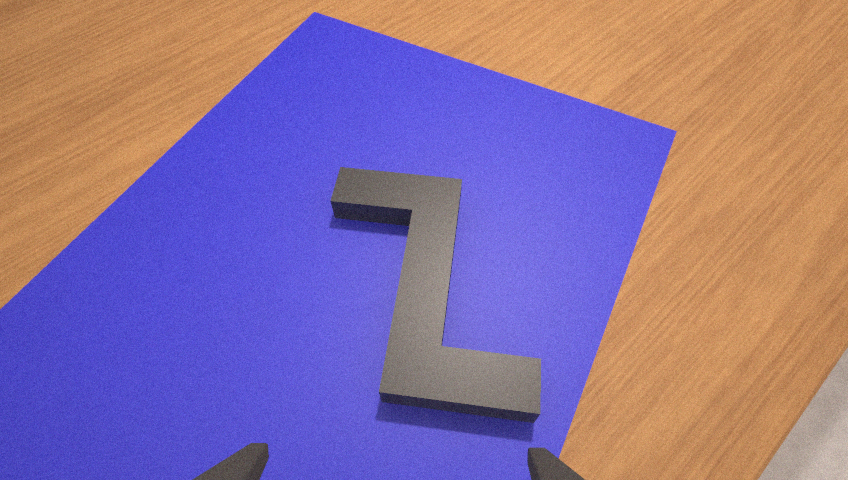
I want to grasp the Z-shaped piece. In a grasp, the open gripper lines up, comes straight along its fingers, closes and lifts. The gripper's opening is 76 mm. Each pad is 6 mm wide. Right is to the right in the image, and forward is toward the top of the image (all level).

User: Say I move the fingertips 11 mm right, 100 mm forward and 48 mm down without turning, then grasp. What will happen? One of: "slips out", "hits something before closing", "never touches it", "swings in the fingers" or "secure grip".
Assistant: slips out

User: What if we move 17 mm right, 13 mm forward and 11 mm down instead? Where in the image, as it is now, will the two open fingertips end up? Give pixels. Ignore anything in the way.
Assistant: [337, 415] and [571, 418]

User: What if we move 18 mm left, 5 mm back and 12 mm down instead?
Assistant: [219, 474] and [465, 478]

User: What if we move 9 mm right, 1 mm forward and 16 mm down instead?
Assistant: [308, 456] and [546, 461]

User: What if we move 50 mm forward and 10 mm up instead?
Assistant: [285, 282] and [515, 284]

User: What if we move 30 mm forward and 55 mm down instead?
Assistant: [315, 400] and [498, 402]

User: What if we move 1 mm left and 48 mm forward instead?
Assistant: [287, 303] and [509, 306]
